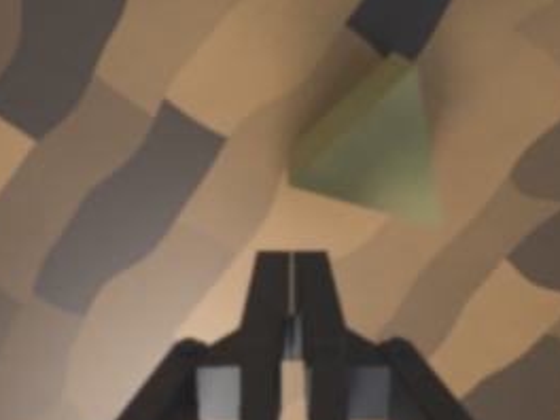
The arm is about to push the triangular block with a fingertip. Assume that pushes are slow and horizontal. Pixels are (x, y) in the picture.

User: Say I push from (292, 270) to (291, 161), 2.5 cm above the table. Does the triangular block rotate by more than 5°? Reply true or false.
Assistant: true
